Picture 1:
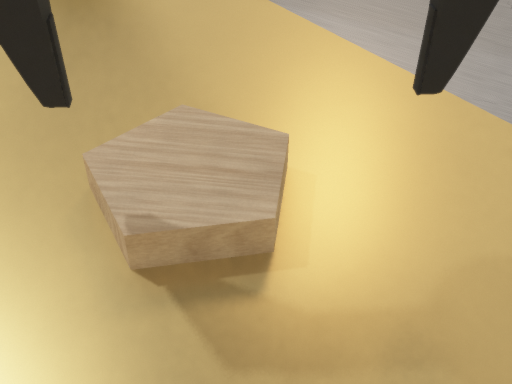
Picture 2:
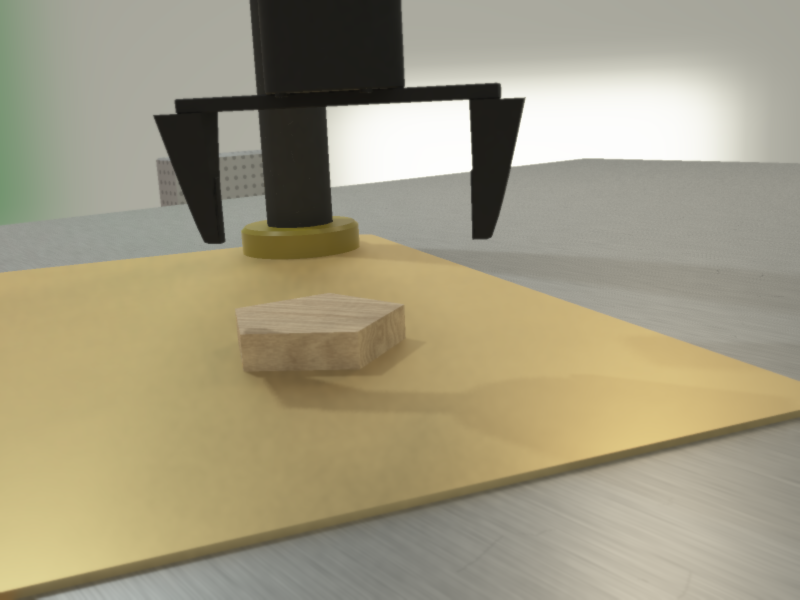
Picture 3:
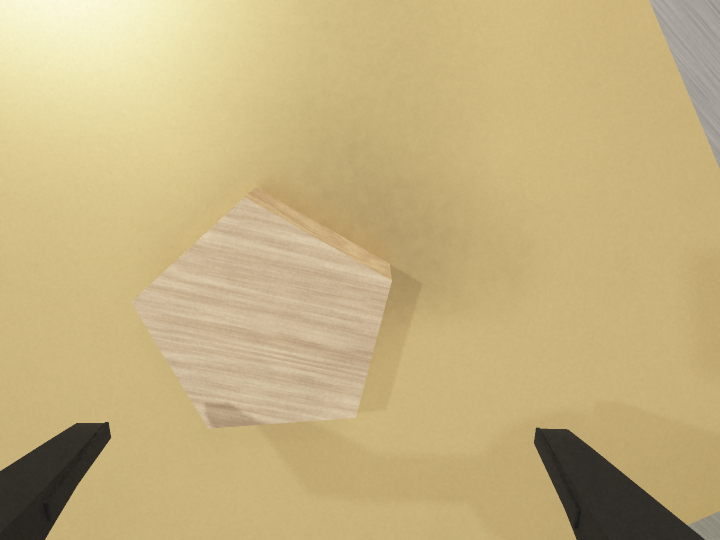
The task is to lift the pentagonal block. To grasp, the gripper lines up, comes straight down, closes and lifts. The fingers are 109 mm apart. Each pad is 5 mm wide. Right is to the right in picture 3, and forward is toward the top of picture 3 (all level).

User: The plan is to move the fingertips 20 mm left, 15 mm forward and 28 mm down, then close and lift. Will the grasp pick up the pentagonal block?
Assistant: No

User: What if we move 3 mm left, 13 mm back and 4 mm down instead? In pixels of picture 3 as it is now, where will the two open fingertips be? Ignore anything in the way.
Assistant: [112, 460] and [512, 465]
